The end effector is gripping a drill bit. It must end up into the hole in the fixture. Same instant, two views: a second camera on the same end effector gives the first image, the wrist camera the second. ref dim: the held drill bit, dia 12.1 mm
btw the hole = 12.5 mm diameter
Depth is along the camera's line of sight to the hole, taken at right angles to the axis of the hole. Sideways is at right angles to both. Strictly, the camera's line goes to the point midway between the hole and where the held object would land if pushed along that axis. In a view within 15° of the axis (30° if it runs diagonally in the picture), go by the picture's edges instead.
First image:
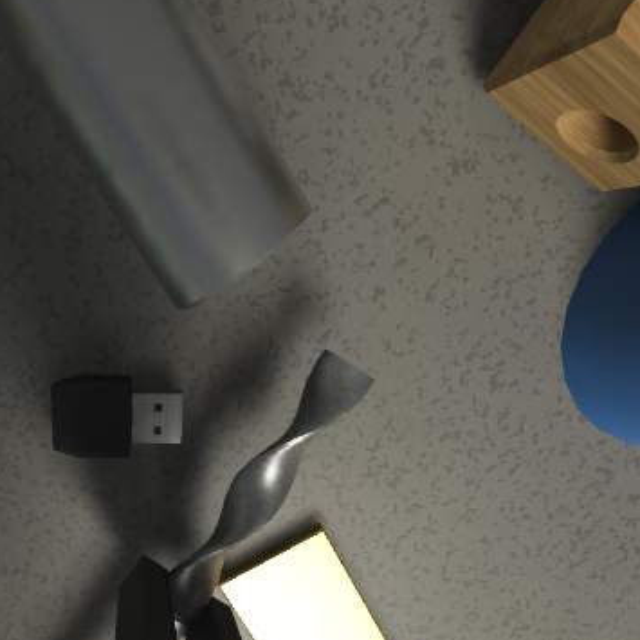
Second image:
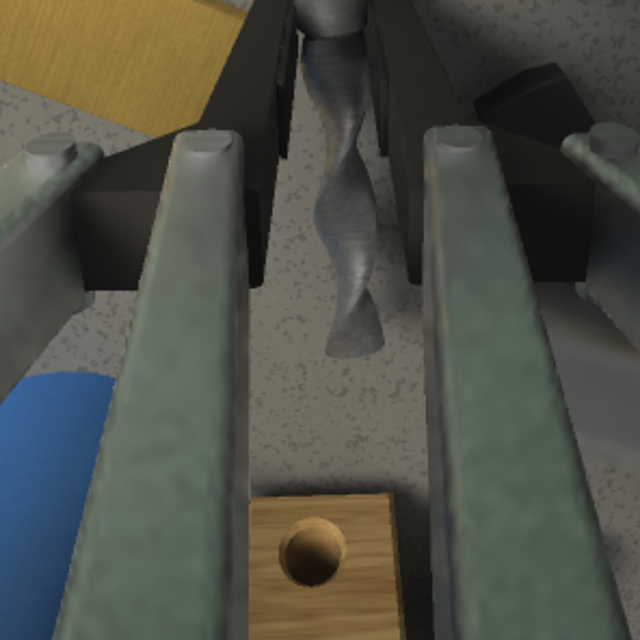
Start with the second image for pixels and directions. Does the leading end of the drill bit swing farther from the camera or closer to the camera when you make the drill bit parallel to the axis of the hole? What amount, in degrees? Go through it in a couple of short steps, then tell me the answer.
If it were straight, the drill bit would be seen about 47° from end-on
It's seen about 48° from end-on
Its rear end leans 48 - 47 = 1° farther from the camera, so its leading end points closer to the camera
Final answer: Farther, 1 degree
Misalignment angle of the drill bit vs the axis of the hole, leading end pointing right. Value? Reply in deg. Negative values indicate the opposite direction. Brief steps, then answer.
Leading end at (354, 347)
50 mm back along its center line: (338, 116)
If it were straight, that would be at (349, 116)
The difference has a component of 10.6 px left
At about 5.62 px/mm, that's 10.6 / 5.62 = 1.9 mm
Its rear end leans asin(1.9 / 50) = 2° that way, so its leading end points right
Final answer: +2
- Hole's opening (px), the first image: (596, 137)
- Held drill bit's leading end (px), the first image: (350, 364)
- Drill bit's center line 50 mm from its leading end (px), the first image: (213, 552)
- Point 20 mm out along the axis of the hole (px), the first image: (511, 241)
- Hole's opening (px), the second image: (312, 550)
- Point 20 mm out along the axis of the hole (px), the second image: (309, 480)
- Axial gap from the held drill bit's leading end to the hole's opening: 53.6 mm
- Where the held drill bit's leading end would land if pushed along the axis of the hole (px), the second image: (359, 549)
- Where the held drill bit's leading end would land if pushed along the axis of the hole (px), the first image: (555, 101)
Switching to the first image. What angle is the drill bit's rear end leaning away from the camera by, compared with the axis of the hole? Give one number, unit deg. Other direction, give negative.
+1
